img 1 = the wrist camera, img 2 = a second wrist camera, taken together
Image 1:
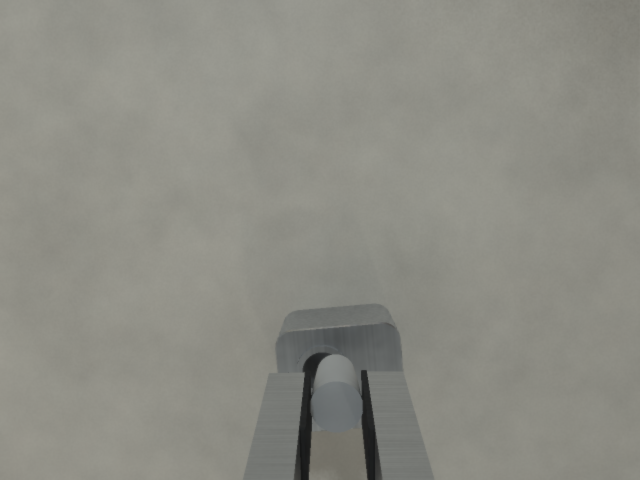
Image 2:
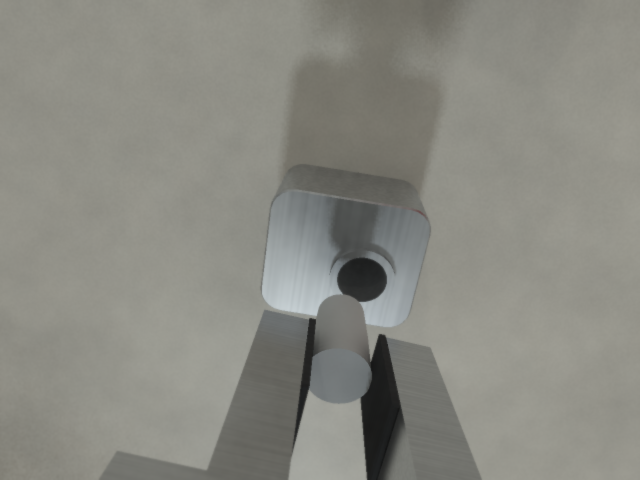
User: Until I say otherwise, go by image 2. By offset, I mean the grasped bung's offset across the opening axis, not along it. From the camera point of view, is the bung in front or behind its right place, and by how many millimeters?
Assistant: Behind, 4 mm
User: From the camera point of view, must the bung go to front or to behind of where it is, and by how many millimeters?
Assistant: To front, 4 mm
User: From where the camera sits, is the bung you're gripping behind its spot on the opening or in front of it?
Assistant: Behind
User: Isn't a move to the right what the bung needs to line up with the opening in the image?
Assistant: Yes
